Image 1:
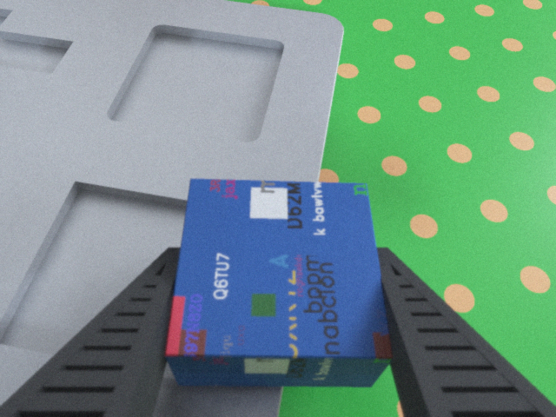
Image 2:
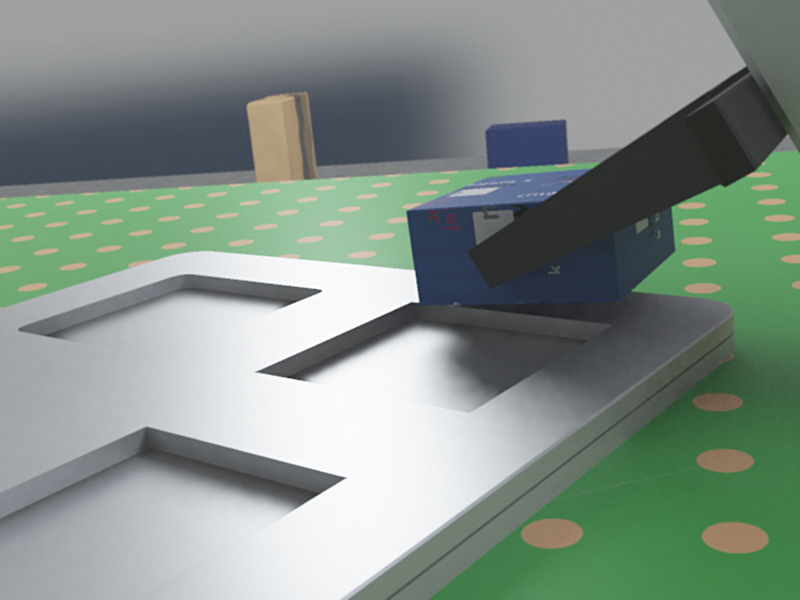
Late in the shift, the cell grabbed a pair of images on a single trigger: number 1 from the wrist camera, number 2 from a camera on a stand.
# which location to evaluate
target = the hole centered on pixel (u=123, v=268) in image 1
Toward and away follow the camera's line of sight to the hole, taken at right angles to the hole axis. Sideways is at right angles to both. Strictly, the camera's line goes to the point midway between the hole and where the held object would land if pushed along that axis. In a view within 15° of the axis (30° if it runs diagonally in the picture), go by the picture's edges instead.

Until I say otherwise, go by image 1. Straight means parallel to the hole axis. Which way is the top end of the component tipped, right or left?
It's tipped right.
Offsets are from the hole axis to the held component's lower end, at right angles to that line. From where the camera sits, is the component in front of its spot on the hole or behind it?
in front
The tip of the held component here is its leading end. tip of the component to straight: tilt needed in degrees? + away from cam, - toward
+3°
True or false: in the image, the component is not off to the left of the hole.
True
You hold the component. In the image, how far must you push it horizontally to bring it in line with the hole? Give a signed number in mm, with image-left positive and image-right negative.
+36.9 mm
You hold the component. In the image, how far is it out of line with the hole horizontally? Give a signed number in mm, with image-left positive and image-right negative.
-36.9 mm
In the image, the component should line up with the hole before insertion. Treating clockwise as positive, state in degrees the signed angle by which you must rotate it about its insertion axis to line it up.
+11°
